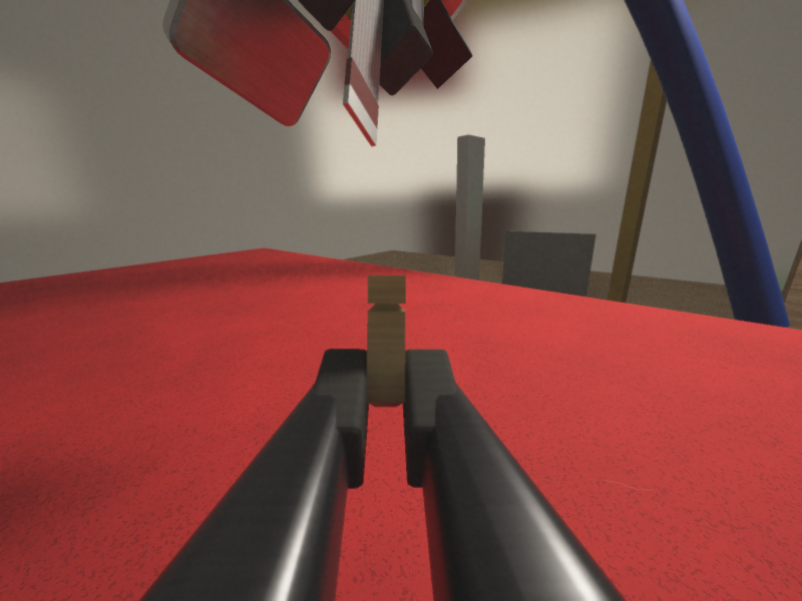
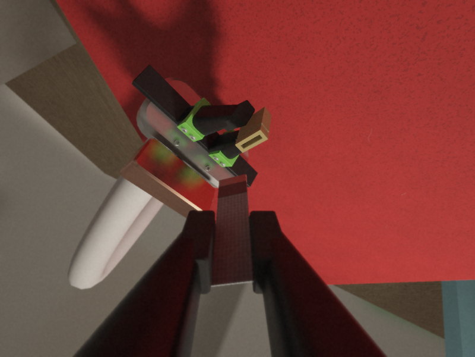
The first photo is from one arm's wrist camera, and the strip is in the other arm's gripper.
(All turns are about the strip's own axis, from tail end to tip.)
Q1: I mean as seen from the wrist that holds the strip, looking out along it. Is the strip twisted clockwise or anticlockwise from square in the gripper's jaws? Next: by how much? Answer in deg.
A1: 18 deg anticlockwise
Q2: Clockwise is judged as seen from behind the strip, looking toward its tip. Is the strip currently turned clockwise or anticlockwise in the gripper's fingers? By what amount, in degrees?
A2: 18 deg anticlockwise
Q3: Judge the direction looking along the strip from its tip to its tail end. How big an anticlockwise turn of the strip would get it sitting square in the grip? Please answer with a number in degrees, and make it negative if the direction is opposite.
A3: +18
